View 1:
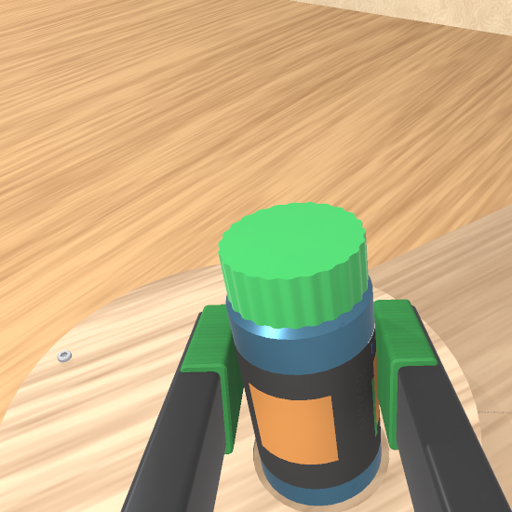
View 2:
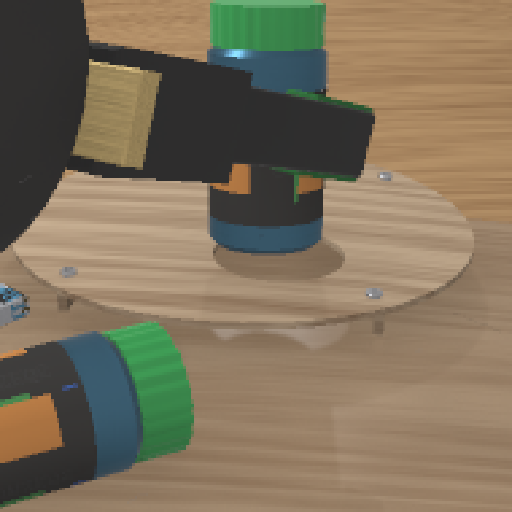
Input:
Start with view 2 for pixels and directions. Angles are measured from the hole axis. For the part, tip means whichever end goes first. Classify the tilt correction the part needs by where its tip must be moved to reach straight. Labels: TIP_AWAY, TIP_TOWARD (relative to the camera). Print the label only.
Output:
TIP_AWAY
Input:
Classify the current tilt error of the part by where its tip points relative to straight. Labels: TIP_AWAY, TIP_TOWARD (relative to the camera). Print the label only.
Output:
TIP_TOWARD
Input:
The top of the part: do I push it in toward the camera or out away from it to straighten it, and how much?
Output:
In toward the camera, 7 degrees
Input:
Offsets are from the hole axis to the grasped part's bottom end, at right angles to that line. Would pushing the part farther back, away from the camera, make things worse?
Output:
No
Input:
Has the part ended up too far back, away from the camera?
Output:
No
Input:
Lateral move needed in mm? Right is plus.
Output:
3.9 mm
